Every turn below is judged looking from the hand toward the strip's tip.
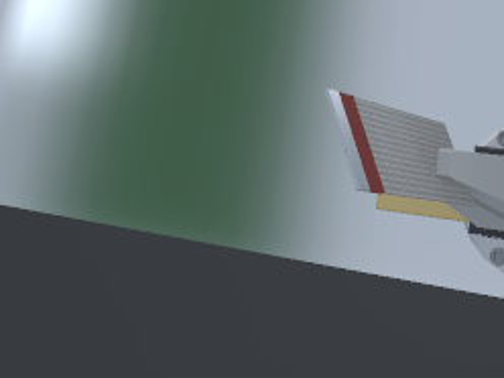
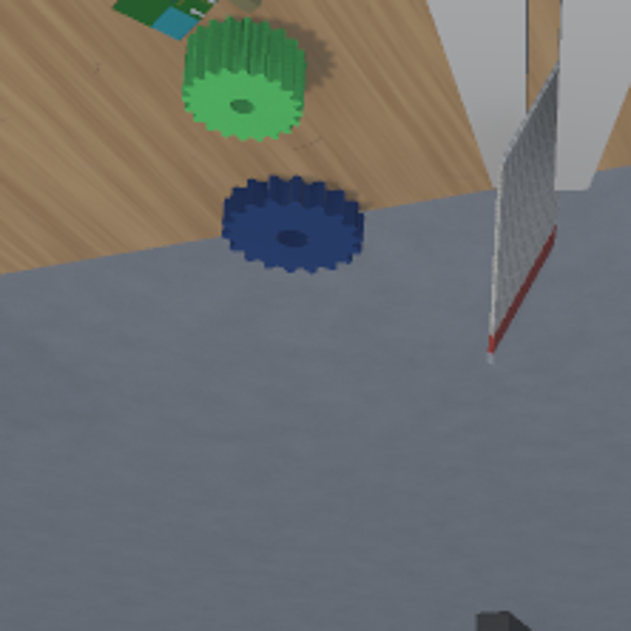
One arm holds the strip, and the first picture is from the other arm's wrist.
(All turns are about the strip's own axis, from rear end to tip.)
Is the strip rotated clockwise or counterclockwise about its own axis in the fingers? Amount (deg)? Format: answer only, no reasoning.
clockwise, 26.1 degrees
